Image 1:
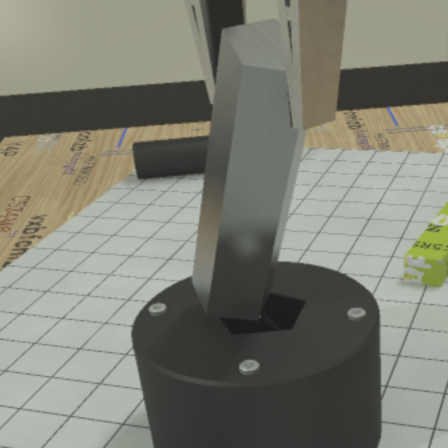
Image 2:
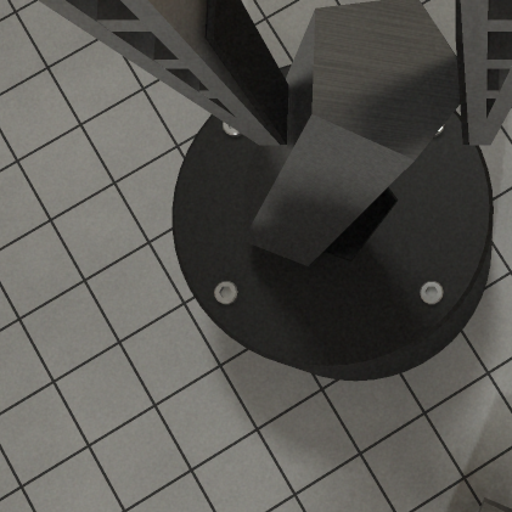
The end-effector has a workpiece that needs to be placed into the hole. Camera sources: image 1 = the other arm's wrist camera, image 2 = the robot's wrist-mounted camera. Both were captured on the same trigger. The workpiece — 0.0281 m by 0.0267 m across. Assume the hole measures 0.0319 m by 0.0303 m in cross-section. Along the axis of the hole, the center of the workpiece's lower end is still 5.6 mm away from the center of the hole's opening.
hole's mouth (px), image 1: (260, 311)
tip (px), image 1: (232, 293)
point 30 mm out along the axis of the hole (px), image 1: (252, 231)
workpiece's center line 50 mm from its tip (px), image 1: (252, 175)
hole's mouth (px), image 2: (332, 200)
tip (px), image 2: (291, 211)
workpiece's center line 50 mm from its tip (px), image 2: (333, 152)
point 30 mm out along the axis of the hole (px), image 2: (310, 166)
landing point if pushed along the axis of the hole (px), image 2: (296, 216)
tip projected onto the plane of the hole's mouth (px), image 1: (234, 307)

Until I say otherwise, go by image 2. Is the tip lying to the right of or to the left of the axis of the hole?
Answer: left

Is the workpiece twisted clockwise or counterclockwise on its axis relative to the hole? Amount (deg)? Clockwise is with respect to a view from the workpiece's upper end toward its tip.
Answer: 0°

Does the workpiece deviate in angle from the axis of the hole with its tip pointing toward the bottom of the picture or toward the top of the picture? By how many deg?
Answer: down, 1°

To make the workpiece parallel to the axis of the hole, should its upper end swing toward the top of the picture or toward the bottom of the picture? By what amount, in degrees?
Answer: down, 1°

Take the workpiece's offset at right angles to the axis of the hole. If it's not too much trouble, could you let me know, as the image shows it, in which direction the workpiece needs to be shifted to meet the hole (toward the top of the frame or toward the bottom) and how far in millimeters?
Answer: Toward the top of the frame, 4.5 mm

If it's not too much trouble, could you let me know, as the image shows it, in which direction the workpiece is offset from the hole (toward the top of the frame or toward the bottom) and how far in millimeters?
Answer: Toward the bottom of the frame, 4.5 mm

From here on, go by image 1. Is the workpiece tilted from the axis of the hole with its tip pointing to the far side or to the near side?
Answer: far side

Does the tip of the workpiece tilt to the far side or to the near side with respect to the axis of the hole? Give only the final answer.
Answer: far side

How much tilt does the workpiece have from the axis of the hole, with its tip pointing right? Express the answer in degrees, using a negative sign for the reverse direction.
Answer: -12

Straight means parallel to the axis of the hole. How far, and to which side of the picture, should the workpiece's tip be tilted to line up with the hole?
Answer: 12° to the right
